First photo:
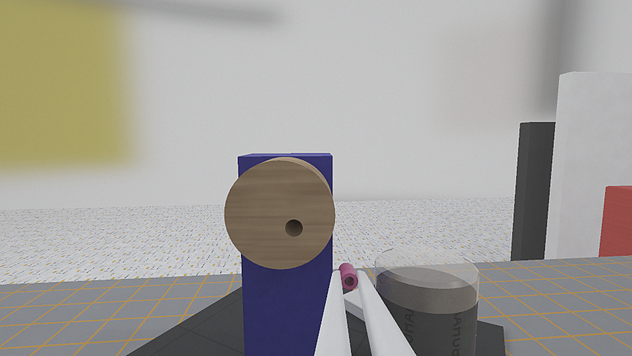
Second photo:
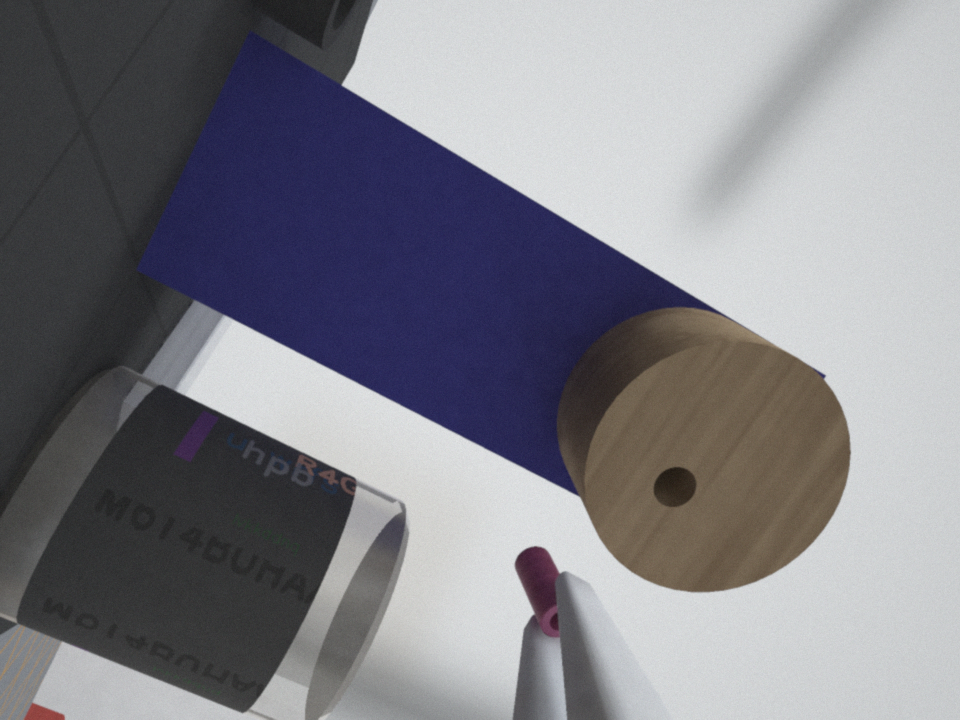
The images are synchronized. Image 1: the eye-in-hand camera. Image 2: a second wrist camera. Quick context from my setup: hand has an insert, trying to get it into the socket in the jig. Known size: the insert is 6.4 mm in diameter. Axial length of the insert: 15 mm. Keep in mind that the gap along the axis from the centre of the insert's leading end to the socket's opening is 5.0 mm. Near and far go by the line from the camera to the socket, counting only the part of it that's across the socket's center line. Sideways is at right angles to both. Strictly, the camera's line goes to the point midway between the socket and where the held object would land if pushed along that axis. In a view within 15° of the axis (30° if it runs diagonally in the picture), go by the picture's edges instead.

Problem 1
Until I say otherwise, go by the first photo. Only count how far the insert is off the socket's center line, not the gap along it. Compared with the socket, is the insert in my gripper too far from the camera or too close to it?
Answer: It's too far from the camera.
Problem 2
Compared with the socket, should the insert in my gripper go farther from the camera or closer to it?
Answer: It should go closer to the camera.
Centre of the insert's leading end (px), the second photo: (532, 562)
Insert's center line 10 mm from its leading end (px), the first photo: (348, 277)
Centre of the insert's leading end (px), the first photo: (346, 270)
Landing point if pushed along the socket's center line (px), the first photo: (344, 265)
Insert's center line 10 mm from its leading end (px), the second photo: (550, 599)
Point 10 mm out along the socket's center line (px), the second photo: (695, 514)
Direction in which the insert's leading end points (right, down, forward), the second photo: [-0.21, -0.33, 0.92]
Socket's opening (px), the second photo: (675, 487)
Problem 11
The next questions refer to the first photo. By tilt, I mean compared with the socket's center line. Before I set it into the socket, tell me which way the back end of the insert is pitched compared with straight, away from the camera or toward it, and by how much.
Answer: Toward the camera by 8.6°
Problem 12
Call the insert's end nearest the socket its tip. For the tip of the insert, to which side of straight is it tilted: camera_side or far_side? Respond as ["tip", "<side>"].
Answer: ["tip", "far_side"]
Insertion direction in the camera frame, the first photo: [0.00, -0.12, 0.99]
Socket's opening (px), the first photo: (293, 228)
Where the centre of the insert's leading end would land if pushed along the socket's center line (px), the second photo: (528, 547)
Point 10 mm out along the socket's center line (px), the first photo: (292, 235)
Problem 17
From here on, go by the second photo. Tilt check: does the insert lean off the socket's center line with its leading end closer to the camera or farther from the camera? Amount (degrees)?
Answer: 6.8° closer
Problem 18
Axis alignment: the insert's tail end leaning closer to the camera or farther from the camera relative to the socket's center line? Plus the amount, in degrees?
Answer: 6.8° farther
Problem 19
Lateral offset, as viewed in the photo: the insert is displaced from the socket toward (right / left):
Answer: Left
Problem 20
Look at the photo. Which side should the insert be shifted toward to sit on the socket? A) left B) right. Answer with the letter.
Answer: B
